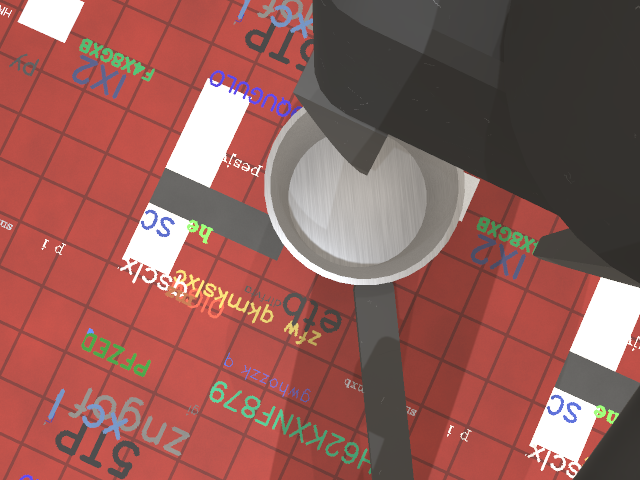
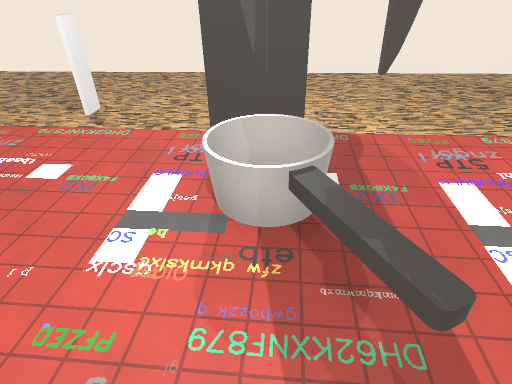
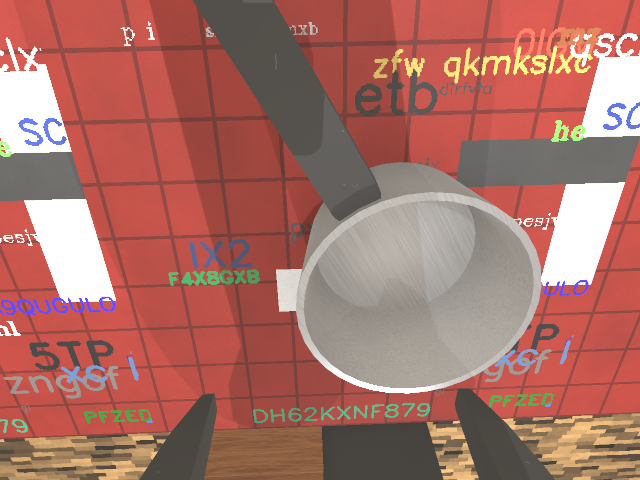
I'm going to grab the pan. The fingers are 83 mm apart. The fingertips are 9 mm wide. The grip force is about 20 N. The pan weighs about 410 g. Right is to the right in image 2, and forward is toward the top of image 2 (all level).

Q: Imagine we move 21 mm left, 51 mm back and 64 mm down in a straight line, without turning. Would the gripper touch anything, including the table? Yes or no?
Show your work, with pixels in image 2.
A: Path of the gripper's tip: (321, 73) to (296, 182)
Height above the table: 112 mm to 47 mm
After 71 mm, a finger hits the pan at (239, 163).
Answer: Yes
